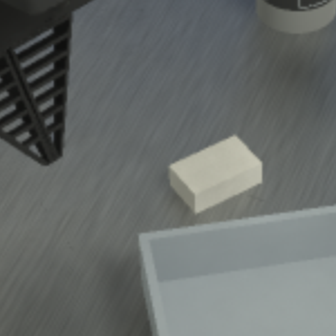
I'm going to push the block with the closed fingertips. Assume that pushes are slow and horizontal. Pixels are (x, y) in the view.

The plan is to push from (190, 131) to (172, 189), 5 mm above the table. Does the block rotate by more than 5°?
Yes.

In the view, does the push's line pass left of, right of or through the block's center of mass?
Left of it

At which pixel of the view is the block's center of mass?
(215, 174)

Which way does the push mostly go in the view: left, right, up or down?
down
